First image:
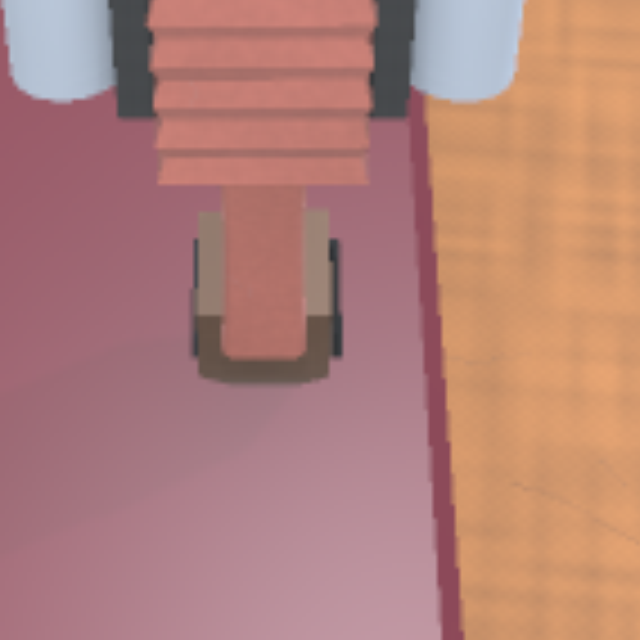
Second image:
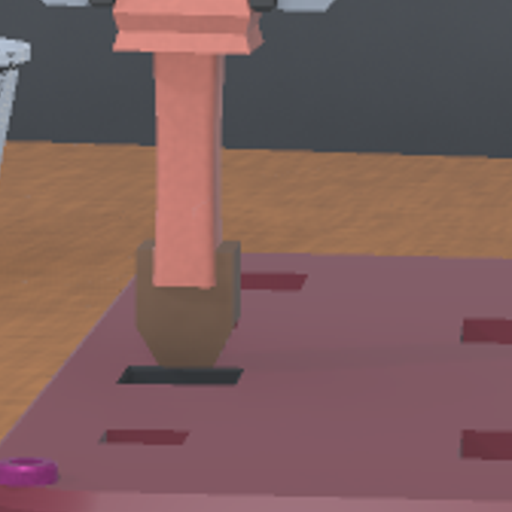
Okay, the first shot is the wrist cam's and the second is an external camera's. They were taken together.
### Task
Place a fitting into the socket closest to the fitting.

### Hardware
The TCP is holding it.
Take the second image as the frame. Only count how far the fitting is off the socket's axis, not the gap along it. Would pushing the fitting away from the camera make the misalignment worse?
Yes
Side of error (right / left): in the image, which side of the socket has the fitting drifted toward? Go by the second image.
Right
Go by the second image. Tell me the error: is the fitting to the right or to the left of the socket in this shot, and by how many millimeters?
To the right, 0.6 millimeters
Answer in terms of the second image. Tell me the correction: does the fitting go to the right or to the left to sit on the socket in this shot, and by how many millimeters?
To the left, 0.6 millimeters
